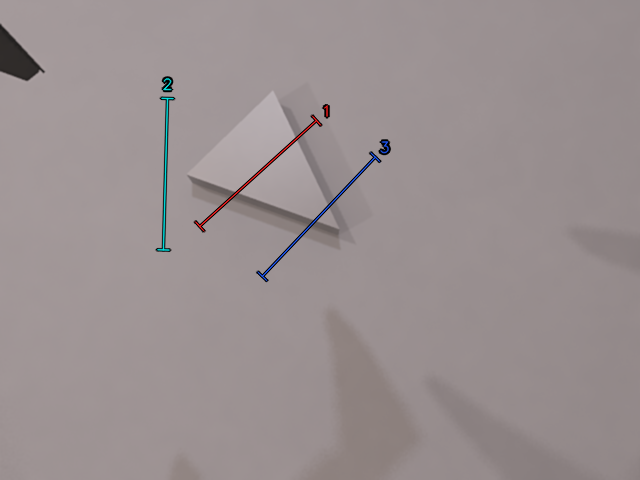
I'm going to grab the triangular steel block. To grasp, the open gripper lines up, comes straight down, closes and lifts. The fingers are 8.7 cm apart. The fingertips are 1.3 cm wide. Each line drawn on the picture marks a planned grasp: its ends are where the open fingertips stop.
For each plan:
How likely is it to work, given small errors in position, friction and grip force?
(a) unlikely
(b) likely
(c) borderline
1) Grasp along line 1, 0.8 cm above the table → b
